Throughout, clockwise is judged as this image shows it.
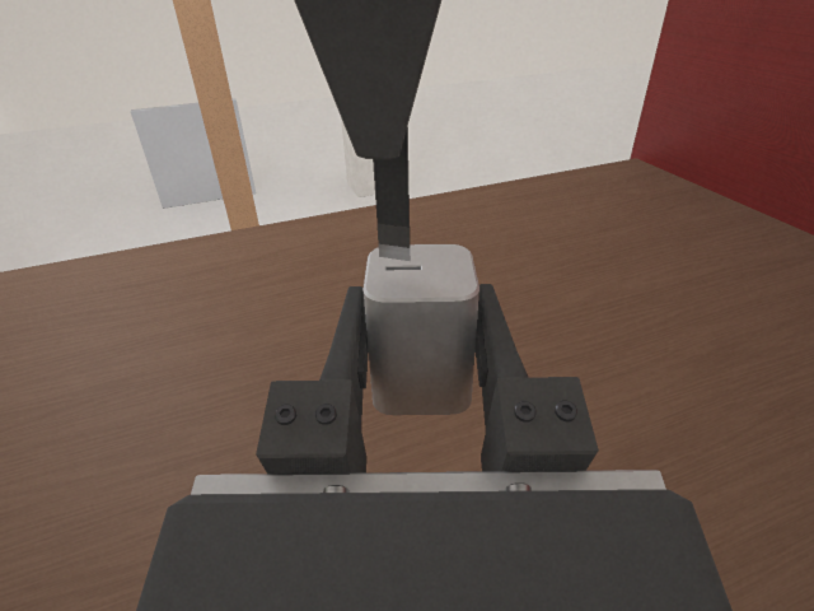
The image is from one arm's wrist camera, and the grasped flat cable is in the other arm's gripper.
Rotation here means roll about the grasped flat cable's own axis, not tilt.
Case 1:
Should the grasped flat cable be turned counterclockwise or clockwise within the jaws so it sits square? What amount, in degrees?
10° counterclockwise
